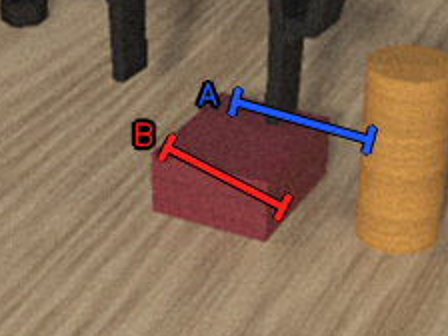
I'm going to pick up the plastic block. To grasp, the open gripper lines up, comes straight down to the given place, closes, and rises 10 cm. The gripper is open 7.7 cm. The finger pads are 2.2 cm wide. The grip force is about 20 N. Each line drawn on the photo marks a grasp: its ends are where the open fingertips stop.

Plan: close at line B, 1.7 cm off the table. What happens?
It's held firmly, and lifts cleanly.
